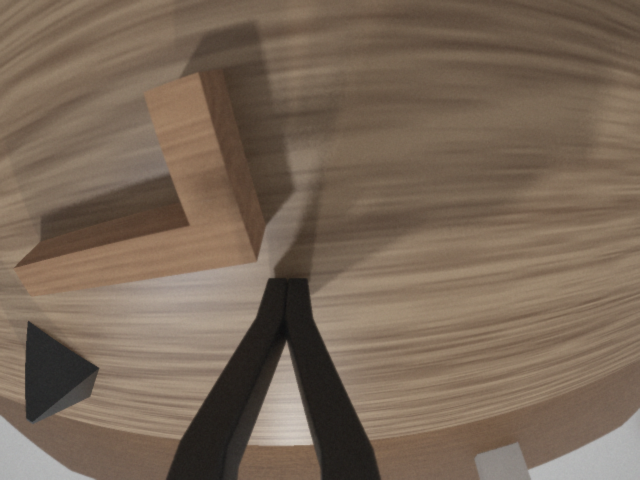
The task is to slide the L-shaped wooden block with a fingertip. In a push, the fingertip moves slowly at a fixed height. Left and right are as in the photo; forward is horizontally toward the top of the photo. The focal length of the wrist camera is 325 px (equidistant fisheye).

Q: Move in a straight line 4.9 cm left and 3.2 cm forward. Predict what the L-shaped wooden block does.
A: It slides, and turns counterclockwise by about 10° (seen from above).
